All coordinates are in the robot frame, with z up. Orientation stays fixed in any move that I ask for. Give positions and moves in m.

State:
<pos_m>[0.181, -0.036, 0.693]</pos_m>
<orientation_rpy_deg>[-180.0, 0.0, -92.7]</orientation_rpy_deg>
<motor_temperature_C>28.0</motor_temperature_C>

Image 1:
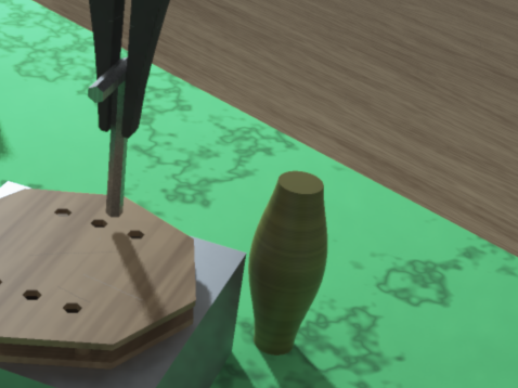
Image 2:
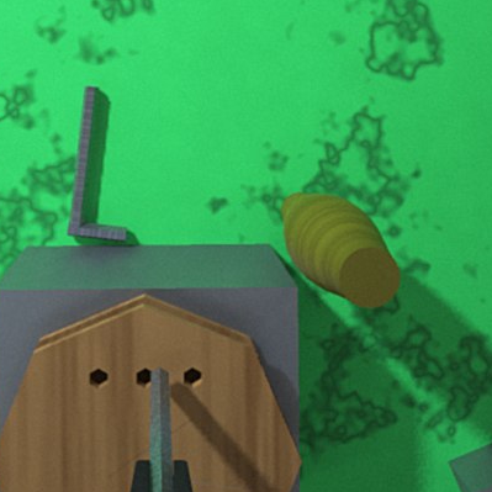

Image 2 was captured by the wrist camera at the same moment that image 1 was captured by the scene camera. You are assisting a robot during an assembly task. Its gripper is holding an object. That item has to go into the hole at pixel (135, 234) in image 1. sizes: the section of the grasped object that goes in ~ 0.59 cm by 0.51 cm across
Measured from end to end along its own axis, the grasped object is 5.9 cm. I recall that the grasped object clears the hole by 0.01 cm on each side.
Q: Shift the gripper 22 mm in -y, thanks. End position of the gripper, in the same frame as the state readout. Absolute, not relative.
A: [0.181, -0.058, 0.693]

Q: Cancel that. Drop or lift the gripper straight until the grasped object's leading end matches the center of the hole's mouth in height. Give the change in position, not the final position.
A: [0.000, 0.000, -0.004]
